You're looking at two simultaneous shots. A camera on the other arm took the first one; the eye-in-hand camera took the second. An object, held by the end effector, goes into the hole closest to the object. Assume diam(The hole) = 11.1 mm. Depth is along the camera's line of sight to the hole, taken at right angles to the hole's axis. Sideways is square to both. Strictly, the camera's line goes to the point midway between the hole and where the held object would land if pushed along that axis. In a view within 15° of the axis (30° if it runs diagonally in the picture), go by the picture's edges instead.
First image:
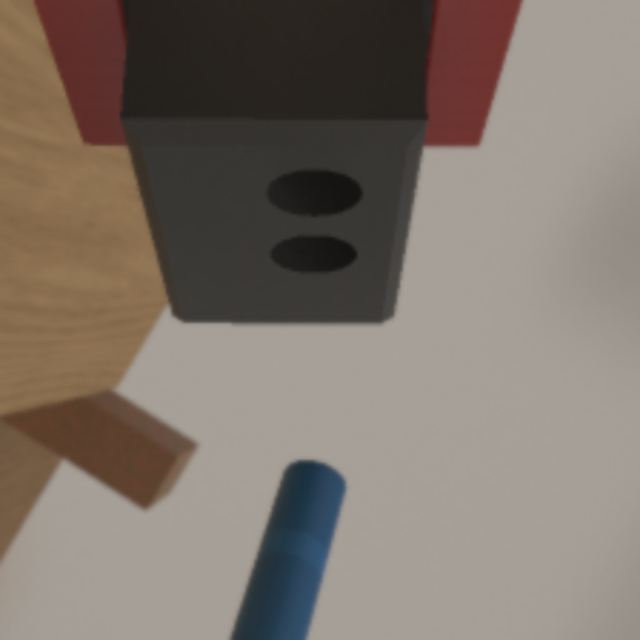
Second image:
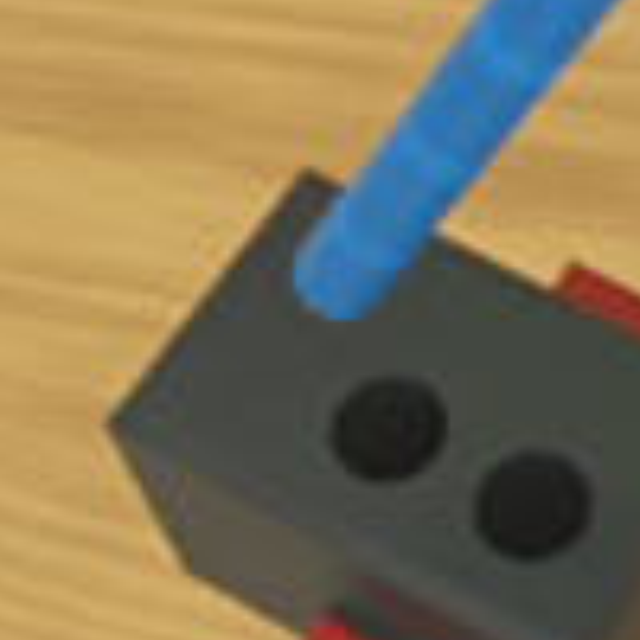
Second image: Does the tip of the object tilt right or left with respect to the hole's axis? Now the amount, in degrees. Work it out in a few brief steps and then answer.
Tip at (337, 277)
30 mm back along its center line: (465, 111)
If it were straight, that would be at (271, 82)
The difference has a component of 175.4 px right
At about 13.54 px/mm, that's 175.4 / 13.54 = 13.0 mm
Its tail end leans asin(13.0 / 30) = 26° that way, so its tip points left
Final answer: left, 26°
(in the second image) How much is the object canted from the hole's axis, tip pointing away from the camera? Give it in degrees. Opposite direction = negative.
+12
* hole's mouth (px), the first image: (313, 254)
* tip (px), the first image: (314, 482)
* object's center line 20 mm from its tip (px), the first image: (272, 627)
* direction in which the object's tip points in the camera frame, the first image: [0.22, -0.62, 0.75]
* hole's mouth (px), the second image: (389, 428)
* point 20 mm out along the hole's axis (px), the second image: (355, 328)
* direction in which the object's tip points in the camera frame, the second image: [-0.47, 0.48, 0.74]
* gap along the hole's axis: 29.6 mm
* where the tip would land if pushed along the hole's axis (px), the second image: (389, 431)
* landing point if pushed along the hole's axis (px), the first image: (314, 254)
